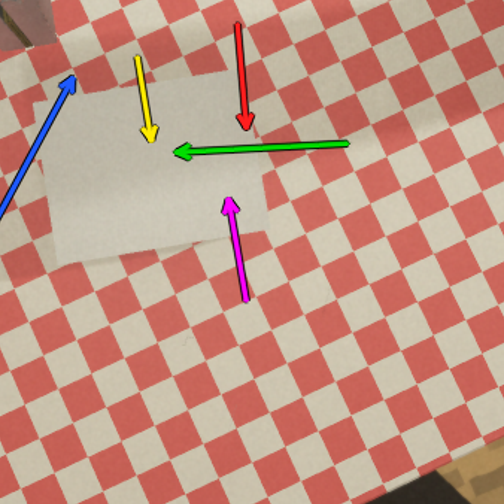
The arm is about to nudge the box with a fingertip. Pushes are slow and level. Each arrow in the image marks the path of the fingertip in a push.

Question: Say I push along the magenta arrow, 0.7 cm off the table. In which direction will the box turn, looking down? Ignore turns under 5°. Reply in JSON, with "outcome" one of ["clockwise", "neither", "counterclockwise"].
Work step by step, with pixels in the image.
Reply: The push goes from (246, 300) to (228, 199).
In the image, it goes mostly up.
The center of mass is at (152, 169).
The push's line passes right of the center of mass.
Pushing up, right of the center of mass, turns it counterclockwise.
Answer: {"outcome": "counterclockwise"}
